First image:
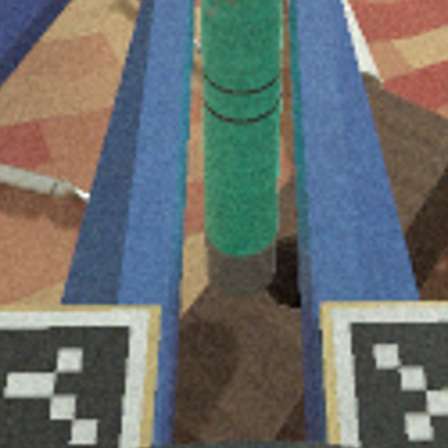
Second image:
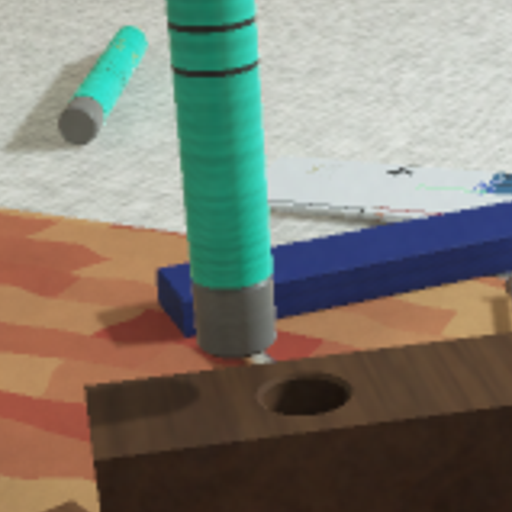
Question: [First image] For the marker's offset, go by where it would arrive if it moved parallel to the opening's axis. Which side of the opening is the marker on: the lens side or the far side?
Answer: the lens side

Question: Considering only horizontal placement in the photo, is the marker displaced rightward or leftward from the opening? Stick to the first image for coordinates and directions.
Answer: It's displaced leftward.
